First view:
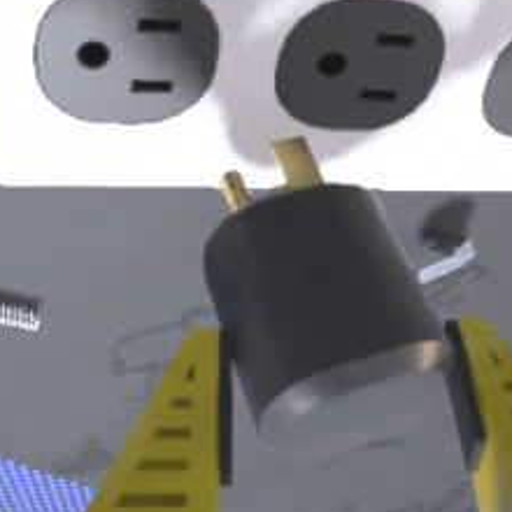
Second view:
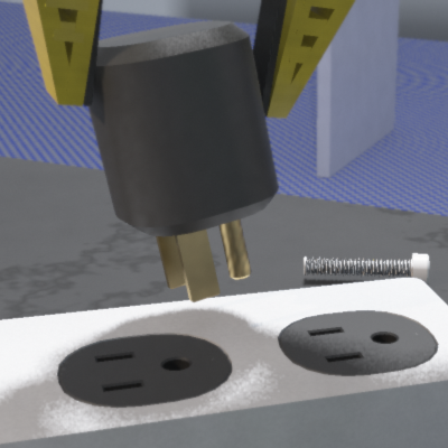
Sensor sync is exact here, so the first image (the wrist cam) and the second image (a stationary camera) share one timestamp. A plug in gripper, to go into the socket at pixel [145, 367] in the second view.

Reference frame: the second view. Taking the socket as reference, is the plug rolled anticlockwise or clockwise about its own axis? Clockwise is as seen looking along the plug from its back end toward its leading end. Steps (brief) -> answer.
Across its leading end, its midline runs from (180, 295) to (250, 273)
Matched to the socket, that would run from (178, 293) to (253, 274)
So it's rolled about 12° anticlockwise
=> anticlockwise

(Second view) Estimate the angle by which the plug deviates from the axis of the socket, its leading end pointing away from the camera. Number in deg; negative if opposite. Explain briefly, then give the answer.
If it were straight, the plug would be seen about 68° from end-on
It's seen about 72° from end-on
Its back end leans 72 - 68 = 4° further from the camera, so its leading end points nearer to the camera
=> -4

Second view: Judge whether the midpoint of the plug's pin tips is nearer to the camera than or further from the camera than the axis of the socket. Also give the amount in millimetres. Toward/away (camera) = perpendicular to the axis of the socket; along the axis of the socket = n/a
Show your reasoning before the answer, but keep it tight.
The second view: leading end at (216, 284), socket at (145, 367)
The first view: leading end at (259, 169), socket at (361, 67)
Let g be the gap along the axis, d the offset away from the second view's camera, and s the offset to the right in the second view
s ≈ 14.8 mm
In the second view it looks 16.6 mm out along the axis: 0.89 g + 0.45 d - 0.02 s = 16.6
In the first view it looks -25.4 mm across the axis (right is positive): -0.7 d - 0.72 s = -25.4
Solving: g = 8.3 mm, d = 21.1 mm
=> further, 21.1 mm

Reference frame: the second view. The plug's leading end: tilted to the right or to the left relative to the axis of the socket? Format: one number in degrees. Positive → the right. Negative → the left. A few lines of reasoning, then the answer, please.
Leading end at (216, 284)
50 mm back along its center line: (163, 47)
If it were straight, that would be at (208, 46)
The difference has a component of 44.8 px to the left
At about 5.22 px/mm, that's 44.8 / 5.22 = 8.6 mm
Its back end leans asin(8.6 / 50) = 10° that way, so its leading end points to the right
=> 10

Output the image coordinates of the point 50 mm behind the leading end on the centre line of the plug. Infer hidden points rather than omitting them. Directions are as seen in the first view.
(357, 402)

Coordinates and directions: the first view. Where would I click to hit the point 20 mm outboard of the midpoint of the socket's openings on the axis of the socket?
(392, 133)

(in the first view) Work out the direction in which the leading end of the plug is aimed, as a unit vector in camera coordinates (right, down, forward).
[-0.30, -0.75, 0.59]

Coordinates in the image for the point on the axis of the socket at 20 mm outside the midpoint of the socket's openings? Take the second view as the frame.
(139, 272)

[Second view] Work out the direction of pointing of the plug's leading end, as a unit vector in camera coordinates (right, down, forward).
[0.14, 0.92, 0.36]

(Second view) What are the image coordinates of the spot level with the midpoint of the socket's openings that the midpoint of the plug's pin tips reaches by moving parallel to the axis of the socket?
(217, 319)

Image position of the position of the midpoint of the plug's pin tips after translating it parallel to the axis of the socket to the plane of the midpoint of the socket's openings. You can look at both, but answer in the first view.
(252, 142)
